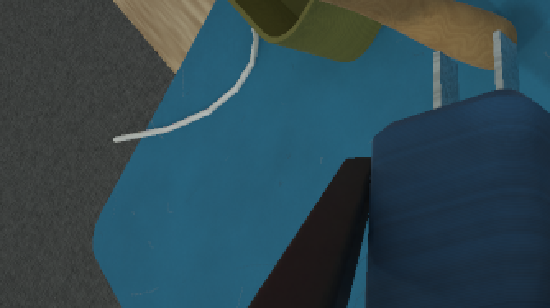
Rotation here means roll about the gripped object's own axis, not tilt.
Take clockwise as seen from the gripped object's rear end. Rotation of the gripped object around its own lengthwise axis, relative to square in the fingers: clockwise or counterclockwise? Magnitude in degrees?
31.3° counterclockwise
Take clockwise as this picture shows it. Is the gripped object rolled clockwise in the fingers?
No
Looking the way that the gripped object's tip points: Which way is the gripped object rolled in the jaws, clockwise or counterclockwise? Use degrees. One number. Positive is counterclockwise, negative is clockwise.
31.3
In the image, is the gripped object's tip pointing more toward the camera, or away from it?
Away
